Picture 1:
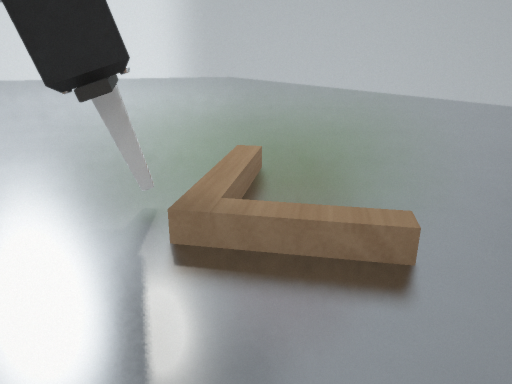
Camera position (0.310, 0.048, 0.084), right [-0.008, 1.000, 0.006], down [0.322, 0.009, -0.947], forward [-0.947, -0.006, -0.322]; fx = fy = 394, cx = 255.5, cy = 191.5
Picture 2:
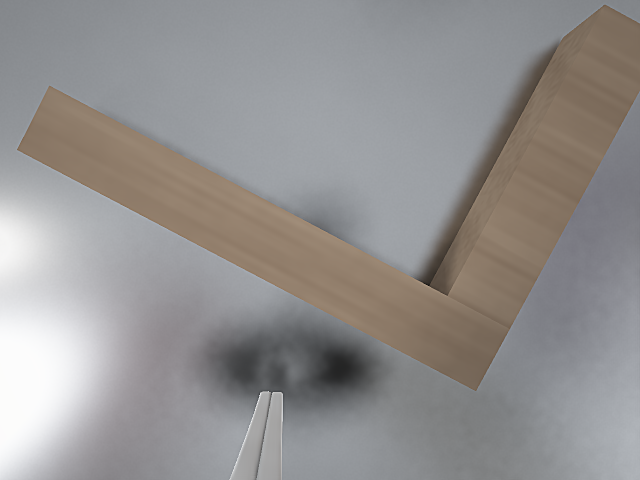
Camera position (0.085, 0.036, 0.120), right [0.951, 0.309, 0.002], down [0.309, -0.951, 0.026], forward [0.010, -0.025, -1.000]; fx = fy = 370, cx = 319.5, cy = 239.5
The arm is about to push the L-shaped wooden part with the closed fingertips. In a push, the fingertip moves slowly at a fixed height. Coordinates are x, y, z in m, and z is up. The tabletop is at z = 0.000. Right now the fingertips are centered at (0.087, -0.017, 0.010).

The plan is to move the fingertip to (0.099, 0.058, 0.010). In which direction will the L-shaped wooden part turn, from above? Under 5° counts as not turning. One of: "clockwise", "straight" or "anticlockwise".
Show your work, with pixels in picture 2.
The push goes from (272, 399) to (387, 173).
In picture 2, it goes mostly up.
The center of mass is at (372, 213).
The push's line passes through the center of mass.
Pushing up, through the center of mass, slides it with almost no turn.
Answer: straight

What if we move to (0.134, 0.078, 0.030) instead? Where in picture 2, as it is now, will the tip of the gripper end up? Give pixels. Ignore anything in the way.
(565, 129)
